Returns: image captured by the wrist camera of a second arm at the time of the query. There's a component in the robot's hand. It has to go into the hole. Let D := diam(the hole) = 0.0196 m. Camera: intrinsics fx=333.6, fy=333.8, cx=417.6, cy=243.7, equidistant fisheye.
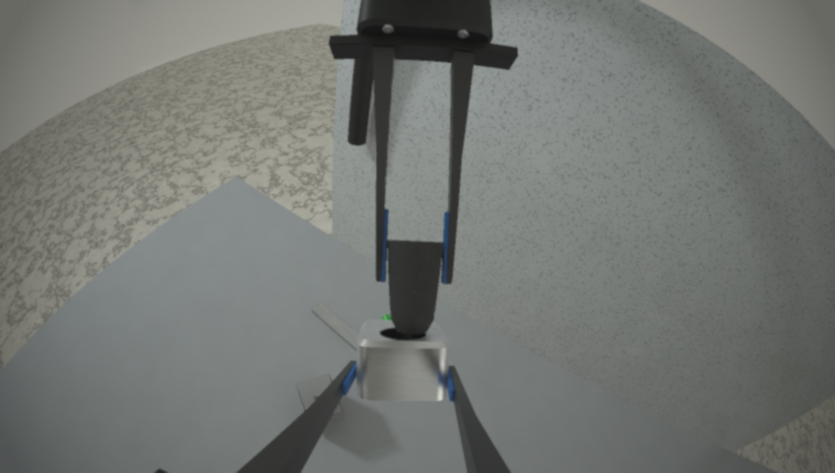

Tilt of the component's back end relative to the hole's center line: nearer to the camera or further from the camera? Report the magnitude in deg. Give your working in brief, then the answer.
If it were straight, the component would be seen about 75° from end-on
It's seen about 75° from end-on
Its back end leans 75 - 75 = 0°
Answer: 0 degrees
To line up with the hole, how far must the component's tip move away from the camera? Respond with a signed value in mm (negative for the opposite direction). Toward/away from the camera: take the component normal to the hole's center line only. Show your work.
Tip at (411, 330), hole at (402, 333)
Gap along the axis ≈ 1.0 mm
Pushed straight in, it lands at (411, 332)
Its miss has a component of 1.6 px further from the camera
Scale that way ≈ 0.61 px/mm
Offset = 1.6 / 0.61 = 2.6 mm
Answer: -2.6
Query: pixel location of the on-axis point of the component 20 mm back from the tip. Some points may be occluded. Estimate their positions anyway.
(413, 285)
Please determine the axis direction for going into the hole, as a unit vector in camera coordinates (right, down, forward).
[-0.04, 1.00, 0.01]
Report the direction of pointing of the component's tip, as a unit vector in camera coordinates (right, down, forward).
[-0.04, 1.00, 0.01]
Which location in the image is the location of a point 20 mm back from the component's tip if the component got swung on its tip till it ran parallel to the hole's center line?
(413, 285)
